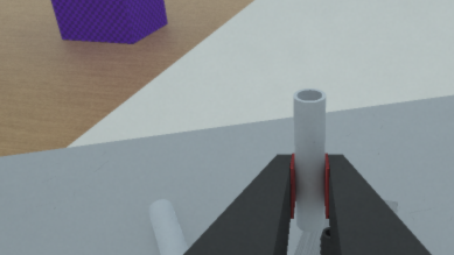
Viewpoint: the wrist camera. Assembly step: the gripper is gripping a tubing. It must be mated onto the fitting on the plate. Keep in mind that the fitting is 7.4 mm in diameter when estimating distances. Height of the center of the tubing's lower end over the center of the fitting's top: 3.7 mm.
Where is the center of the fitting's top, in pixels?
(330, 232)
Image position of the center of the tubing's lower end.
(310, 222)
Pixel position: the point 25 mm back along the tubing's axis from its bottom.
(309, 165)
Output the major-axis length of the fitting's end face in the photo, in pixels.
16
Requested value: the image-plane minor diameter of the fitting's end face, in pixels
11
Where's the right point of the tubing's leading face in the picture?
(324, 223)
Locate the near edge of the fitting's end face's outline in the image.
(330, 238)
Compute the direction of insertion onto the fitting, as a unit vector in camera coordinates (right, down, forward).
[0.00, 0.88, 0.47]
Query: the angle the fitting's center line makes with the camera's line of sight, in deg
46.3
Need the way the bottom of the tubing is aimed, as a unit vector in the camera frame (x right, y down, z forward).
[0.00, 0.88, 0.47]
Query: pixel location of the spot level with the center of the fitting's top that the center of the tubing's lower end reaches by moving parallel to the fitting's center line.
(310, 230)
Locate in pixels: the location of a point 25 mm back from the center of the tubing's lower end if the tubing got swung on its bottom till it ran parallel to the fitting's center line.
(309, 165)
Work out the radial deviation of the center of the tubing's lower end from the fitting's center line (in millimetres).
7
